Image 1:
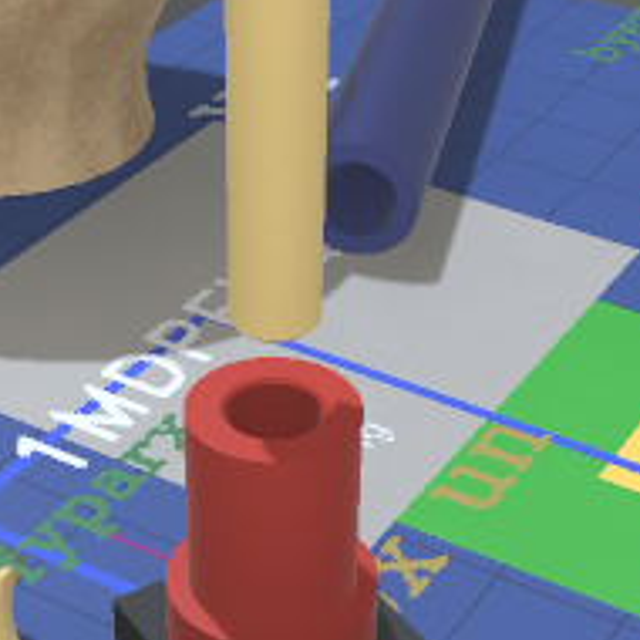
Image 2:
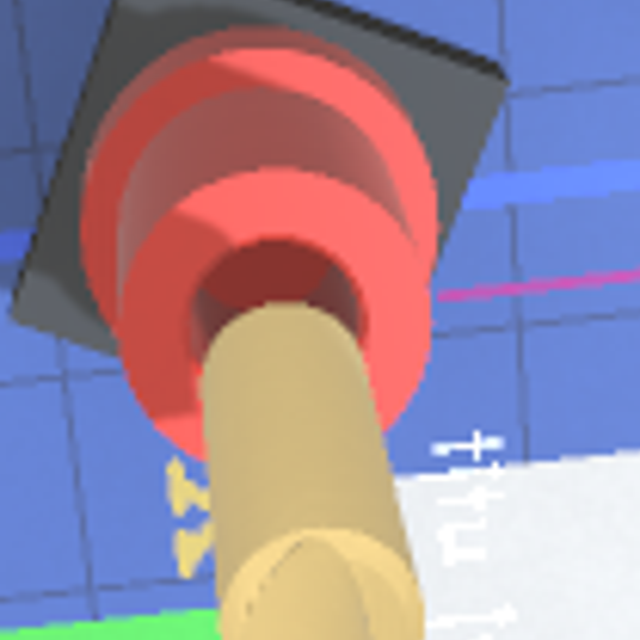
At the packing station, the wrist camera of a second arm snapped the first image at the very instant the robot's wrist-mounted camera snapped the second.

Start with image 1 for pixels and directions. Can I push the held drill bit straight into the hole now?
Yes. It's lined up and straight, so slide it straight in.
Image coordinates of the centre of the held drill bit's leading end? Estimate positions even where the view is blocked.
[274, 322]
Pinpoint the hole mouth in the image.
[273, 407]
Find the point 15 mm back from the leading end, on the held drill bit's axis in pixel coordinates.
[276, 157]
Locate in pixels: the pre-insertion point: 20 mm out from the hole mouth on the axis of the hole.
[275, 198]
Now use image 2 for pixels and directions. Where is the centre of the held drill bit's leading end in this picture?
[283, 380]
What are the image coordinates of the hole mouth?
[275, 327]
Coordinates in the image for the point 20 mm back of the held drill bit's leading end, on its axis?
[306, 526]
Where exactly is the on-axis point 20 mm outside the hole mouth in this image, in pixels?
[296, 457]
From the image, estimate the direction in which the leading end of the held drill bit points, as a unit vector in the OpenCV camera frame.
[0.00, -0.45, 0.89]
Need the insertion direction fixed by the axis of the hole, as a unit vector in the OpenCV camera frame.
[0.00, -0.45, 0.89]
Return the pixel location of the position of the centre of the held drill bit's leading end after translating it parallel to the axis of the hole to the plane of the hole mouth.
[274, 328]
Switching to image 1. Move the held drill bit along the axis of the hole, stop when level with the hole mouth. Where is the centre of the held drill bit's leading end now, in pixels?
[274, 407]
